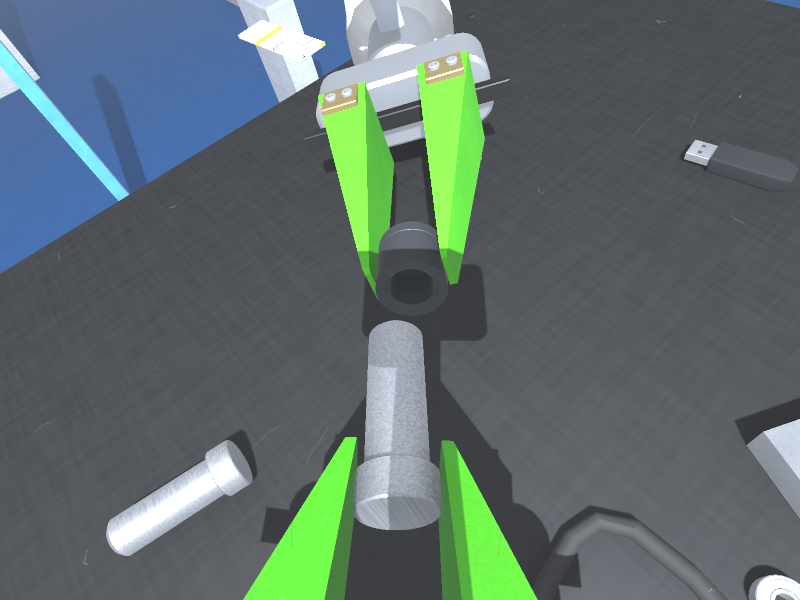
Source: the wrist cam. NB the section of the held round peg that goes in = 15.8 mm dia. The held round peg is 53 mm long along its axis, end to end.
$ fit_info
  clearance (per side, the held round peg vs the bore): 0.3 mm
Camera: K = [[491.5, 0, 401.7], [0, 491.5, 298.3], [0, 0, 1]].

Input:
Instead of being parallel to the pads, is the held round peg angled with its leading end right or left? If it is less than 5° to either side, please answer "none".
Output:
none
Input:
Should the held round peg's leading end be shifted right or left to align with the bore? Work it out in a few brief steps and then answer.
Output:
Leading end at (395, 333), bore at (411, 289)
Gap along the axis ≈ 27.0 mm
Pushed straight in, it lands at (397, 275)
Its miss has a component of 14.1 px left
Scale that way ≈ 2.92 px/mm
Offset = 14.1 / 2.92 = 4.8 mm
Answer: Right
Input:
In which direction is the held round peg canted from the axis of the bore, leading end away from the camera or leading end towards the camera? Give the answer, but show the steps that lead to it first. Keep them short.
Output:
If it were straight, the held round peg would be seen about 46° from end-on
It's seen about 49° from end-on
Its tail end leans 49 - 46 = 3° away from the camera, so its leading end points towards the camera
Answer: Towards
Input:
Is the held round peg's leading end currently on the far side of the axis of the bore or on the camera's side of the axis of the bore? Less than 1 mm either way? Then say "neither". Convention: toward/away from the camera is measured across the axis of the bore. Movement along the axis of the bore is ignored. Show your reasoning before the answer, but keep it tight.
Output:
Leading end at (395, 333), bore at (411, 289)
Gap along the axis ≈ 27.0 mm
Pushed straight in, it lands at (397, 275)
Its miss has a component of 14.0 px towards the camera
Scale that way ≈ 2.22 px/mm
Offset = 14.0 / 2.22 = 6.3 mm
Answer: Camera's side
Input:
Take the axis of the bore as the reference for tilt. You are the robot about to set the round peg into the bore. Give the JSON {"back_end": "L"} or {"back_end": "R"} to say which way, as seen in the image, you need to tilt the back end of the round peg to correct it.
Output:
{"back_end": "L"}
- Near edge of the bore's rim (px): (412, 271)
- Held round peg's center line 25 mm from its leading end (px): (396, 405)
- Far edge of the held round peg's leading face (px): (395, 345)
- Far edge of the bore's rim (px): (411, 307)
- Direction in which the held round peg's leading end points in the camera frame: [-0.02, -0.71, 0.70]
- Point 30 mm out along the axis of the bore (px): (411, 355)
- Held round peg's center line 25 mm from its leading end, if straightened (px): (393, 403)
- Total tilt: 4°
